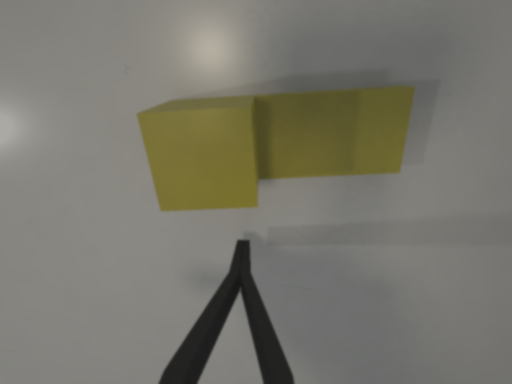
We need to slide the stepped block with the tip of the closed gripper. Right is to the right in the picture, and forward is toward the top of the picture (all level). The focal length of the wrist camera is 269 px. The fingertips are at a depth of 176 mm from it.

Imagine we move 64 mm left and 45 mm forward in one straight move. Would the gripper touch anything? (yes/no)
no

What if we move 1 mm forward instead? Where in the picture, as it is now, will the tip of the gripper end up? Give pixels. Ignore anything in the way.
(243, 247)

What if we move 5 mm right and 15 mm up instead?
(250, 264)

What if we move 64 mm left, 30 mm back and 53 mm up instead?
(119, 353)

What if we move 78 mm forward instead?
(240, 130)

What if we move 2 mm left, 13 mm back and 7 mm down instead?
(241, 258)
